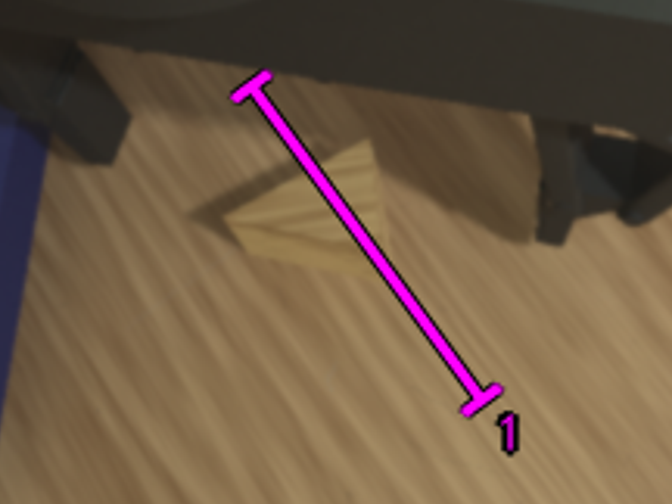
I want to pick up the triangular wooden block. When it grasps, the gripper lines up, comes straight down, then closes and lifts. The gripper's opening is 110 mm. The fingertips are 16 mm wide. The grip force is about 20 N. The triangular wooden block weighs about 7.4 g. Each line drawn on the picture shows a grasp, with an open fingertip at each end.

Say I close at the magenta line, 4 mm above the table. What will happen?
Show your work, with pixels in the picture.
Open fingertips: (251, 86) and (481, 400)
Way in: clear.
The fingers overlap it by 18 mm from their tips.
Width at the pads: 28 mm
Once gripped, the pads press on it head-on.
Weight: about 7.4 g
Center of mass: (333, 220), 6 mm horizontally from the middle of where it's gripped
The pads can hold that.
Answer: It's held firmly, and lifts cleanly.
